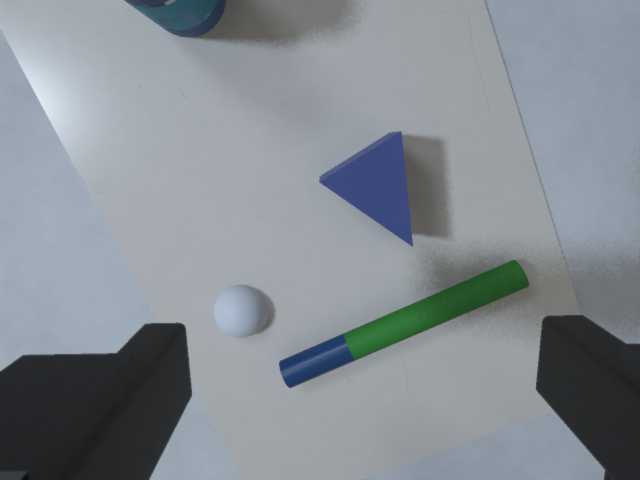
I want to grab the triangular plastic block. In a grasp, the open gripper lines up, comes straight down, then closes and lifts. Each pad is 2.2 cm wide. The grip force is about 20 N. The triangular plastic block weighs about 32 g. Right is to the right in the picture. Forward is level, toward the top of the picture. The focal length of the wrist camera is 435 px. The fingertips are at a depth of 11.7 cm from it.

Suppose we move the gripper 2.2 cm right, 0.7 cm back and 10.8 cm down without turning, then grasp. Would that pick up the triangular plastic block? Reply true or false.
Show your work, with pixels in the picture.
Open fingertips: [295, 269] and [476, 265]
Their height above the table: 1.6 cm
Way in: clear.
Between the pads: nothing. They close 0.4 cm to the side of it.
Answer: false

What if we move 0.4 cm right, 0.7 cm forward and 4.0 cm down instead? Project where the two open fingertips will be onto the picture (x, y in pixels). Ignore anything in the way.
[233, 287] and [496, 282]

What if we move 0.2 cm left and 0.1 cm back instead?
[184, 362] and [529, 356]

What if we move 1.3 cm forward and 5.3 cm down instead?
[229, 261] and [472, 256]

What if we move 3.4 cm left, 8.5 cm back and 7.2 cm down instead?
[174, 448] and [370, 445]

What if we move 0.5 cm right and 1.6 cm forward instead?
[204, 302] and [562, 295]

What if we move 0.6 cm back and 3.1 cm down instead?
[218, 331] and [490, 325]

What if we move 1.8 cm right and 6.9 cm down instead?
[281, 280] and [501, 275]
